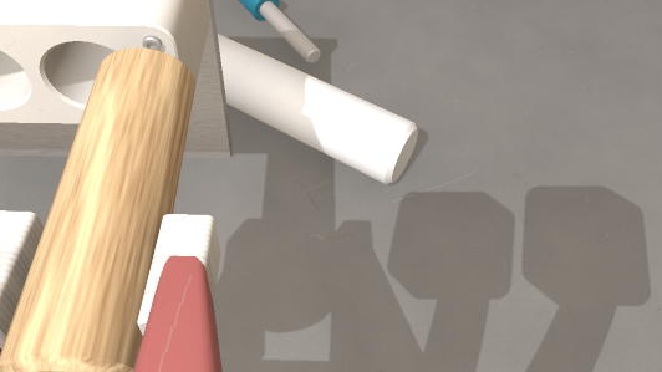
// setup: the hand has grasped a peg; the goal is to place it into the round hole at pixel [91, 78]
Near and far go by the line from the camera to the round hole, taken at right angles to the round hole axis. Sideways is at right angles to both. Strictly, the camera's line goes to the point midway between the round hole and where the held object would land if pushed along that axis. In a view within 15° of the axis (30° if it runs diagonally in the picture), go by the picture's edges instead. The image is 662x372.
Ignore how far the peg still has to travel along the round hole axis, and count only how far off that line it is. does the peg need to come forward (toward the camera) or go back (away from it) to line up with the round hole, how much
back, 10.0 mm

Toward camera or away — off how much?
10.0 mm toward the camera.

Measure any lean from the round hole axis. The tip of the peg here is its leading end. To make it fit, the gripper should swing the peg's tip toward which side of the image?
Right

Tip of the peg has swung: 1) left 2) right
1

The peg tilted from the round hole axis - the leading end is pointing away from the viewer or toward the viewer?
toward

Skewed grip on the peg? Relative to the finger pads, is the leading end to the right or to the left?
left
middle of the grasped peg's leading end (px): (148, 75)
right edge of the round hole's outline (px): (137, 93)
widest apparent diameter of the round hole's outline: 99 px
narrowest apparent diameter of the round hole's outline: 62 px
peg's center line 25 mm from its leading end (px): (127, 157)
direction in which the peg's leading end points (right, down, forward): [-0.01, -0.72, 0.69]
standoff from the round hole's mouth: 2.0 mm
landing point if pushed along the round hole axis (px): (150, 69)
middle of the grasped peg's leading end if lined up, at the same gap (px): (89, 84)
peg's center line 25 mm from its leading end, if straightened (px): (124, 154)
